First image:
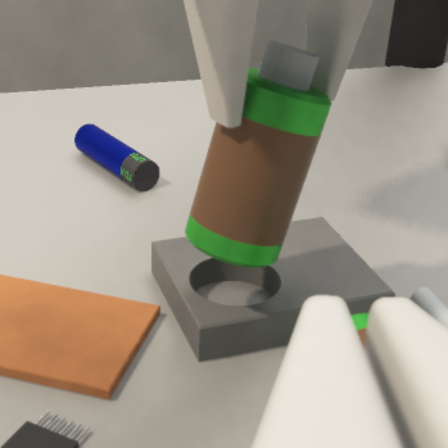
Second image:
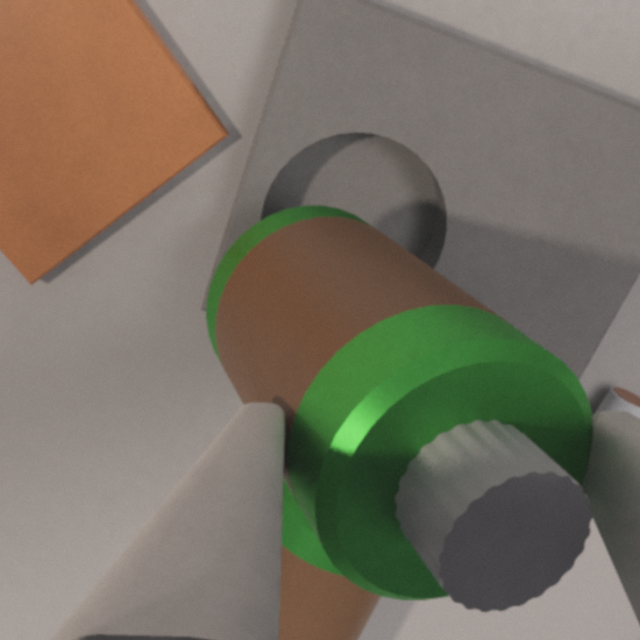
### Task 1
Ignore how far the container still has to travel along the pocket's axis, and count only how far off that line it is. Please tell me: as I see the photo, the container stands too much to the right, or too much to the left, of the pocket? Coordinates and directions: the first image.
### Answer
Too much to the left

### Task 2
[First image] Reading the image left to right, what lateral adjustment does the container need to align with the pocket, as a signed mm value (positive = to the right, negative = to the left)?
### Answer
+2.8 mm

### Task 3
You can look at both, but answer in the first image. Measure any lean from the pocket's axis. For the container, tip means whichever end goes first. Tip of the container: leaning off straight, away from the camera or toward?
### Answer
Toward

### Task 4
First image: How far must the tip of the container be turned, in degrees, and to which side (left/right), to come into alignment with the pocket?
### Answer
14 degrees, right

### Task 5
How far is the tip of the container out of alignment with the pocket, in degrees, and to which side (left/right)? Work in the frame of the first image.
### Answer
14 degrees, left

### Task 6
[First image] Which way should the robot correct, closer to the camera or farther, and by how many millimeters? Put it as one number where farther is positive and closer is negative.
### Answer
+13.3 mm

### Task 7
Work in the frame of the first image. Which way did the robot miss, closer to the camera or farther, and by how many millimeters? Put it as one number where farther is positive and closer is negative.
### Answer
-13.3 mm
